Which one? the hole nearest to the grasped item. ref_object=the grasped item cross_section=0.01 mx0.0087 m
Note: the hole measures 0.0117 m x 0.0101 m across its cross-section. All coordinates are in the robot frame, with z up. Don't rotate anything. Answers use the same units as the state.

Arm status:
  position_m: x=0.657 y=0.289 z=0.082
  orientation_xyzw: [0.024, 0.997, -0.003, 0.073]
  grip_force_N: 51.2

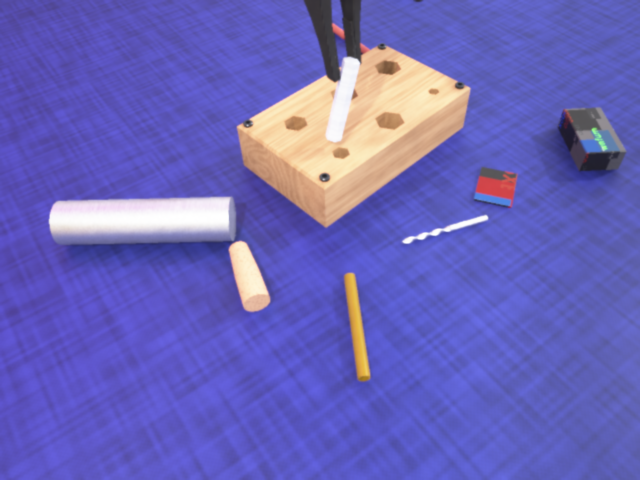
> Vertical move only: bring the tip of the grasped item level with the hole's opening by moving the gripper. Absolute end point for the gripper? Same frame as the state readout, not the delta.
x=0.657 y=0.289 z=0.075
